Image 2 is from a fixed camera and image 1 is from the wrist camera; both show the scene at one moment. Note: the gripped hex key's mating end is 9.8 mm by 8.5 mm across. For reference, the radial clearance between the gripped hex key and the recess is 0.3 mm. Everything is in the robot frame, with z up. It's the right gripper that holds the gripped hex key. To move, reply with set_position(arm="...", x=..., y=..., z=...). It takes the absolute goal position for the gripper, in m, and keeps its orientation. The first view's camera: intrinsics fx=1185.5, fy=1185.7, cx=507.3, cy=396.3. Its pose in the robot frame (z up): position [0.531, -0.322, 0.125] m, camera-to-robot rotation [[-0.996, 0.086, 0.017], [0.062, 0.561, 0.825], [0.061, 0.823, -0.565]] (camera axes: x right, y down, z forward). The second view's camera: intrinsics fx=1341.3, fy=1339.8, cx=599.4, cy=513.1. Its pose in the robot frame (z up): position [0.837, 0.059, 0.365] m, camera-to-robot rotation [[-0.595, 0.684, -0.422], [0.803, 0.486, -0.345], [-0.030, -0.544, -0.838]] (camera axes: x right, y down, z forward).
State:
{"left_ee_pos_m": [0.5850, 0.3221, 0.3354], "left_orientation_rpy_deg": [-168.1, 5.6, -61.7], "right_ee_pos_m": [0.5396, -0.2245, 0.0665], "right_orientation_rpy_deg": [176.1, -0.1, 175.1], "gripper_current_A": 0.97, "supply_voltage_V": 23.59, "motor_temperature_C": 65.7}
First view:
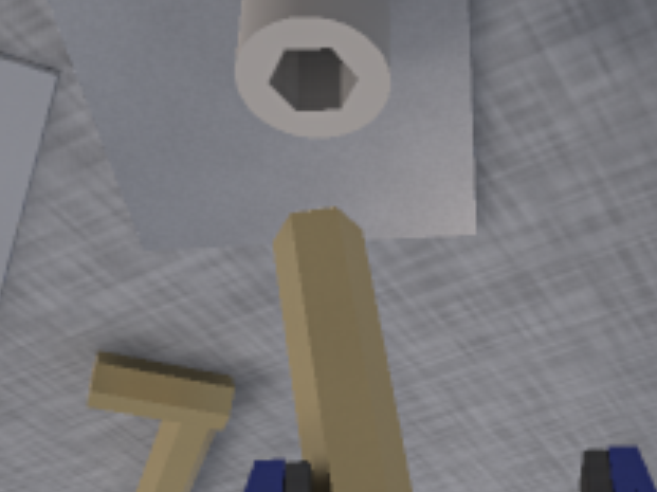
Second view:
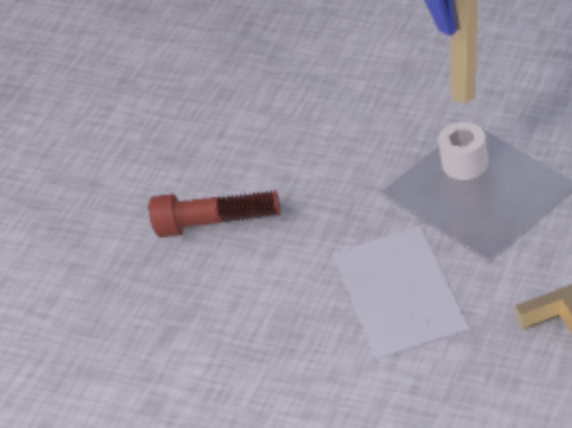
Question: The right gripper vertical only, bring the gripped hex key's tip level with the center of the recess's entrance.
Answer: set_position(arm="right", x=0.5396, y=-0.2245, z=0.0456)
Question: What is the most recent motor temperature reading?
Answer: 65.7 C
